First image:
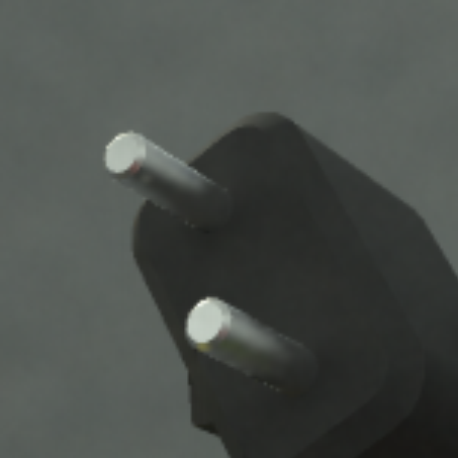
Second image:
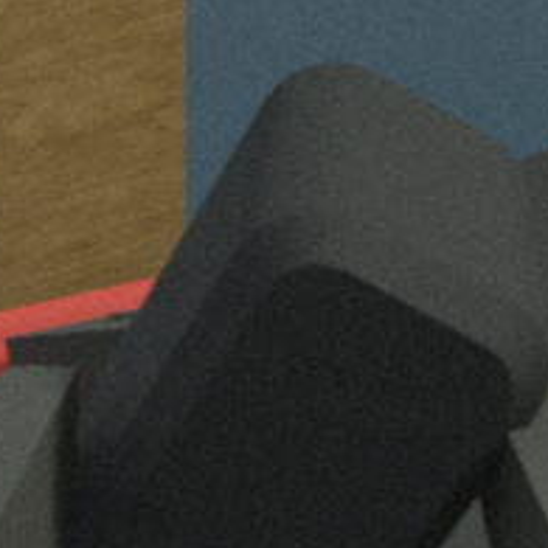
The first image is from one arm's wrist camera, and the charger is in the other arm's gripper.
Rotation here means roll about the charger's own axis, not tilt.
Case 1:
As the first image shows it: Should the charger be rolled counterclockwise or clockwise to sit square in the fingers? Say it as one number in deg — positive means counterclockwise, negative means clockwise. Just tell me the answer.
-28

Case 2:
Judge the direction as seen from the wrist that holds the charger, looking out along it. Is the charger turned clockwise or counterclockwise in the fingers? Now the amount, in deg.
clockwise, 28°

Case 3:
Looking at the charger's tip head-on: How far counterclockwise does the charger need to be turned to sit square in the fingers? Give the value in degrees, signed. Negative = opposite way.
-28
